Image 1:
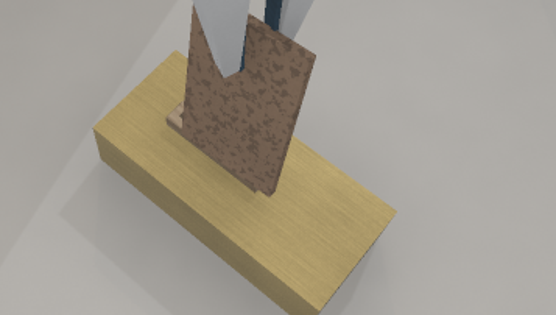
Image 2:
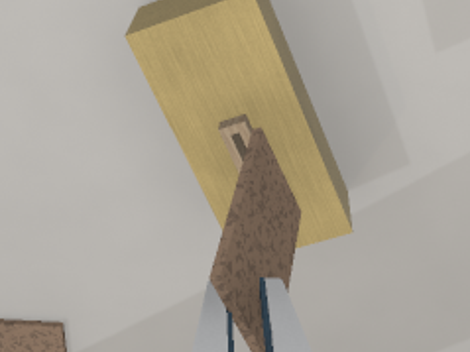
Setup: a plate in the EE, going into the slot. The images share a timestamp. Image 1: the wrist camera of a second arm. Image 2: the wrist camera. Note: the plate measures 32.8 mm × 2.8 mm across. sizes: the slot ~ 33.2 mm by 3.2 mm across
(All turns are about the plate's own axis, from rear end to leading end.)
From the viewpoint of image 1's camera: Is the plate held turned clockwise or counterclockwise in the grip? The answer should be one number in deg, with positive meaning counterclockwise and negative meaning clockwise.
23.6

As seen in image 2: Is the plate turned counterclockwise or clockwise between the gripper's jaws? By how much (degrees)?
23.6° counterclockwise
